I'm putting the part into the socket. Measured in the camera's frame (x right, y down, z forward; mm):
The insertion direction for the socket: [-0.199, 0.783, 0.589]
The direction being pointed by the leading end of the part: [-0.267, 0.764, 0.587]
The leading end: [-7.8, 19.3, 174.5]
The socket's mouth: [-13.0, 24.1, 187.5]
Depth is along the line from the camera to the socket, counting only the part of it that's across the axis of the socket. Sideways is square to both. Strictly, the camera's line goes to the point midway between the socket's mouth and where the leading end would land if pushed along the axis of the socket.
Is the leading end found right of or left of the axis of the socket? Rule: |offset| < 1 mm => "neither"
right
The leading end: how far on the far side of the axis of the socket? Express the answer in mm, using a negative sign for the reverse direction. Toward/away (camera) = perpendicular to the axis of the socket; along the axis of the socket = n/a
-7.1
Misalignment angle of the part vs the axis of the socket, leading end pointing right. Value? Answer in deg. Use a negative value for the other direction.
-4
